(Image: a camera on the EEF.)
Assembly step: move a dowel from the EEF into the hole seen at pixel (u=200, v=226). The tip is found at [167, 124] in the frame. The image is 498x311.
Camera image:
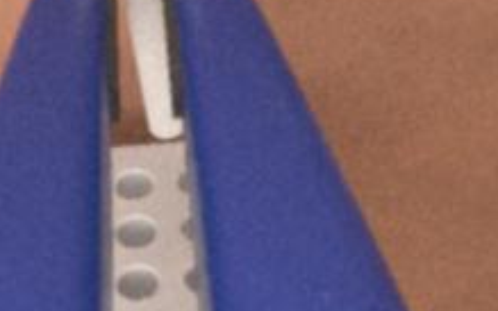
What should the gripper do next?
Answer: Swing the dowel's back end 3.8 deg right, pivoting on its tip. Move the dowel 4.7 mm right and 5.9 mm toward the camera. Then push it straight in.

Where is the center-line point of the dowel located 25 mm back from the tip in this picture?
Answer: [149, 24]

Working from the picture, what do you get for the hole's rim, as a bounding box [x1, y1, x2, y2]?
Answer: [181, 211, 220, 241]

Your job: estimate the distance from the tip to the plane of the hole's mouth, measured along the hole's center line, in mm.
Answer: 24.1 mm

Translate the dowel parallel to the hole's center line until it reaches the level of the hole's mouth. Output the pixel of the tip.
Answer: [174, 204]

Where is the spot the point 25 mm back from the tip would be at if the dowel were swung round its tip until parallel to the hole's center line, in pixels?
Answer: [159, 23]
